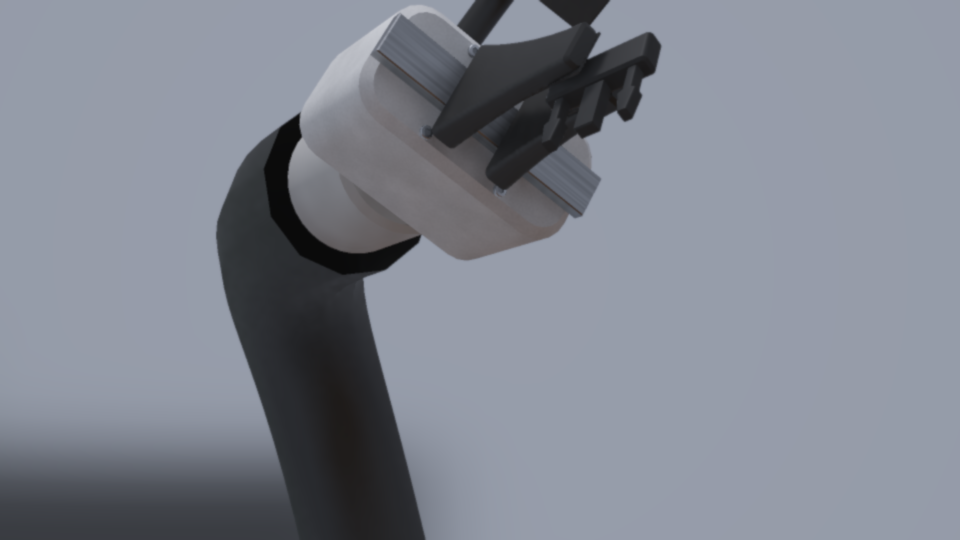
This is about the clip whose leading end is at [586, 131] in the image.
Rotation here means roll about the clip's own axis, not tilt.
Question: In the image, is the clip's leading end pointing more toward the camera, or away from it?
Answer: toward

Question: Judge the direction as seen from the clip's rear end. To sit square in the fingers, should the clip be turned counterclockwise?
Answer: no

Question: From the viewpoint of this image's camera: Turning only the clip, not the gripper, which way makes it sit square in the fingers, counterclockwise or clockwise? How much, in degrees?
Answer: 13.4° counterclockwise

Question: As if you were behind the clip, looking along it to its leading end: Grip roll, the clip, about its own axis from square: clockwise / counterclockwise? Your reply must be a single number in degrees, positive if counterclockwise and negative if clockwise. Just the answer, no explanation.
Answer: 13.4

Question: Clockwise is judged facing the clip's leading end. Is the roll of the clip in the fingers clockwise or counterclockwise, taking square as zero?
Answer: clockwise
